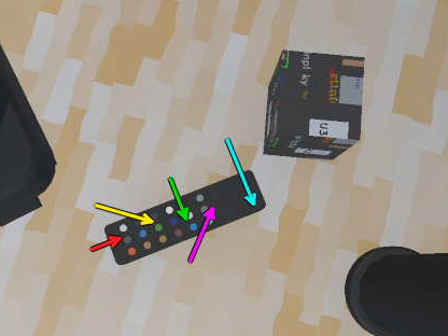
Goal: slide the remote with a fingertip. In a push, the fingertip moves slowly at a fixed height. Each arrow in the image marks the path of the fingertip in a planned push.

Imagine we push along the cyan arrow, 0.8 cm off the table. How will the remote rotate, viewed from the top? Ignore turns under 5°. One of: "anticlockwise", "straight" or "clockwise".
clockwise
